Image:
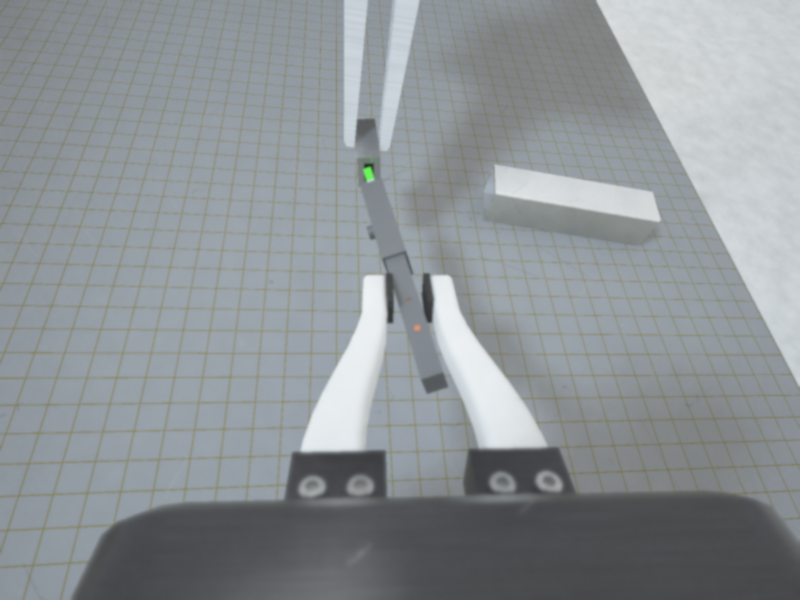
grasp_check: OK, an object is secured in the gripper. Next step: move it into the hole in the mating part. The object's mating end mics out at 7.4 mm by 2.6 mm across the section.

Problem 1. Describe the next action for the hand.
Swing the object's rear end 7° left, pivoting on its leading end. Turn it 15° clockwise, as seen from its rear end. Shift the object 2.7 mm away from the camera. Then push it straight in.
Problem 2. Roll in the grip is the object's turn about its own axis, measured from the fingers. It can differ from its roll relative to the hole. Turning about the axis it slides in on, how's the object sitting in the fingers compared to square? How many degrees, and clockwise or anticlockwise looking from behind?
15 degrees anticlockwise
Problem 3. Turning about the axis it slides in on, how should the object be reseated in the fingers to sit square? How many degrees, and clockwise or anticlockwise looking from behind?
15 degrees clockwise
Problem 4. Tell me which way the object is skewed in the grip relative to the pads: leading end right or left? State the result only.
Left
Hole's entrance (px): (369, 172)
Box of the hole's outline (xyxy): [364, 163, 374, 181]
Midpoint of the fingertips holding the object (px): (407, 283)
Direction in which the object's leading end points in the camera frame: [-0.24, -0.78, 0.57]
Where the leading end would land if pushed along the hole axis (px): (368, 166)
